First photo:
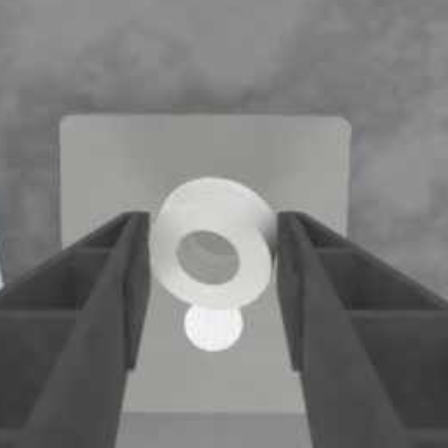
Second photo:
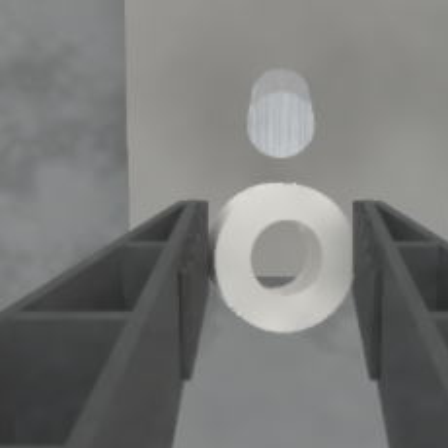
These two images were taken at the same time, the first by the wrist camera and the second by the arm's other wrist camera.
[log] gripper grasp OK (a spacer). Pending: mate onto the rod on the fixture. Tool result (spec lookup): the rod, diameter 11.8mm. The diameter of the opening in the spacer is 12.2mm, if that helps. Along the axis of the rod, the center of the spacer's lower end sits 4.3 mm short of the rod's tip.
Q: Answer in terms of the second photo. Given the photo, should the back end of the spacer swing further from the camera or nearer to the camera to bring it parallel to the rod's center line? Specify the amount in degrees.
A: Further, 16°
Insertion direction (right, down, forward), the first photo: [0.00, -0.17, 0.99]
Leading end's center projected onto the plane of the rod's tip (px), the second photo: (273, 243)
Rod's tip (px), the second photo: (280, 125)
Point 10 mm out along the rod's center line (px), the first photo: (213, 347)
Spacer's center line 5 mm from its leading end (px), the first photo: (213, 244)
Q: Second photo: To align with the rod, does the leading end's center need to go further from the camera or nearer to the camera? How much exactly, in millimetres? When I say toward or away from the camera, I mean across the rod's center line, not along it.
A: Nearer, 22 mm
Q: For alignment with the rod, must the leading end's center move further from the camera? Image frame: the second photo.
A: No
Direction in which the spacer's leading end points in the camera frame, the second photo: [-0.24, 0.10, 0.96]
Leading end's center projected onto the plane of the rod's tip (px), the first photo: (219, 223)
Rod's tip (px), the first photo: (213, 323)
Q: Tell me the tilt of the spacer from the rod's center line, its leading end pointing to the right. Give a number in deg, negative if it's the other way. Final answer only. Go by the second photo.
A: -14
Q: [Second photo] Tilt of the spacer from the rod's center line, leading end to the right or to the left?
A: Left
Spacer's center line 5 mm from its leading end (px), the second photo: (280, 254)
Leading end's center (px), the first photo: (219, 230)
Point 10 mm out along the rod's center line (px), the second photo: (280, 138)
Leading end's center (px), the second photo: (273, 252)
